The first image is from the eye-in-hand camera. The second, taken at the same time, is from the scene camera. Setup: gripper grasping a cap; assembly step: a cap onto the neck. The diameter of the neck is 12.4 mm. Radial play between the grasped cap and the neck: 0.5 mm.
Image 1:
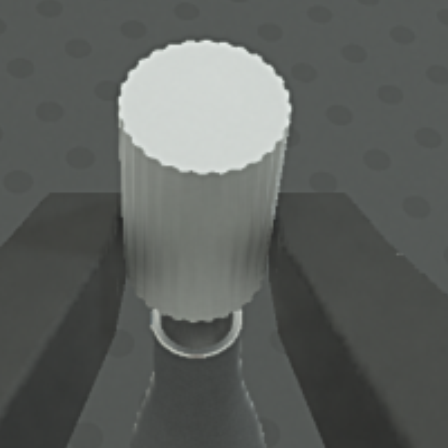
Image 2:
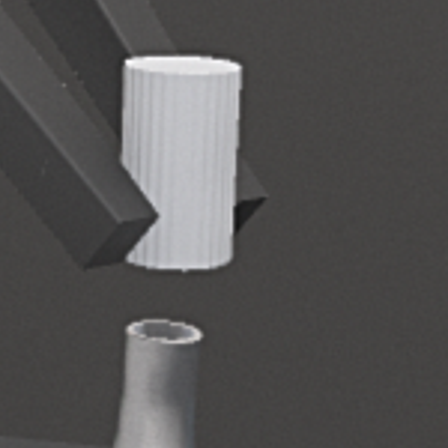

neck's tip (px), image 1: [196, 316]
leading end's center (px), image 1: [195, 259]
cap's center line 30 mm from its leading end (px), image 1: [204, 108]
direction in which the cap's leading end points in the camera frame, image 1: [-0.04, 0.56, 0.83]
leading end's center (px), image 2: [174, 255]
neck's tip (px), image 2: [164, 331]
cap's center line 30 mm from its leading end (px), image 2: [182, 68]
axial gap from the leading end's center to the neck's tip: 12.9 mm
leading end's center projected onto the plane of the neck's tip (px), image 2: [168, 332]
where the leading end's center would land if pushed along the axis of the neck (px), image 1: [195, 311]
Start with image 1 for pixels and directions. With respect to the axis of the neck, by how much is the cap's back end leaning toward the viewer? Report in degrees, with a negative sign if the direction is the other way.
1
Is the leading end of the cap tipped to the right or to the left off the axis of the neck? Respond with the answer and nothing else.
left
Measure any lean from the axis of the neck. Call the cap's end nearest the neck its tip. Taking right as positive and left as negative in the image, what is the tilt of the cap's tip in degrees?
-2°
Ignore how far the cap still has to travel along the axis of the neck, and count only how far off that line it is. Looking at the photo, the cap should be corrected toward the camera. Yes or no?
Yes
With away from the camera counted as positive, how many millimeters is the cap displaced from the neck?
0.8 mm
